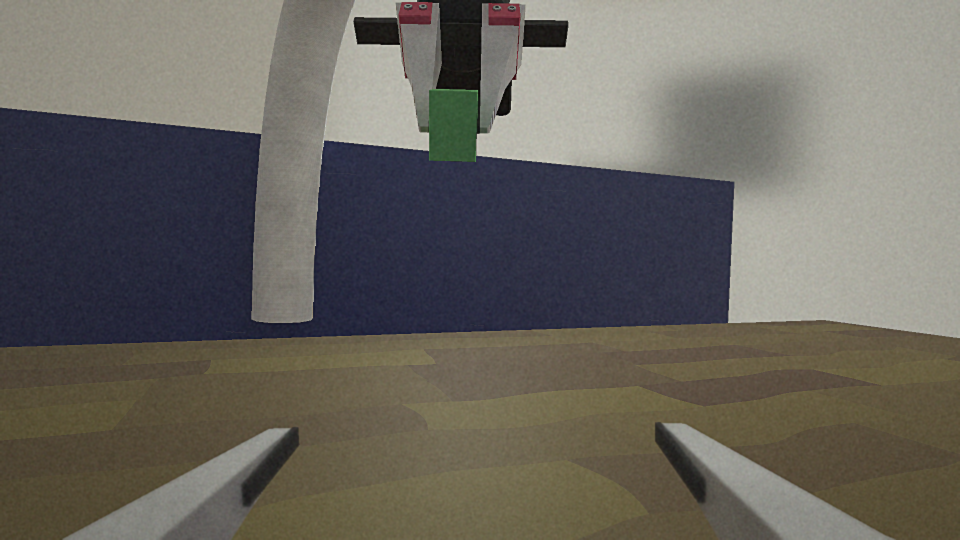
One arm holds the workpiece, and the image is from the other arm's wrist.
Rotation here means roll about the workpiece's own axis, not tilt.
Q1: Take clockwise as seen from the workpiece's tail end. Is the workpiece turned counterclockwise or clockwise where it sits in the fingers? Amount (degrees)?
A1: Counterclockwise, 1 degree

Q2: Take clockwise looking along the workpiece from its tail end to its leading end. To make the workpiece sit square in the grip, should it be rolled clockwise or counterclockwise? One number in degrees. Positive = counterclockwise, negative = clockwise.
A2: -1
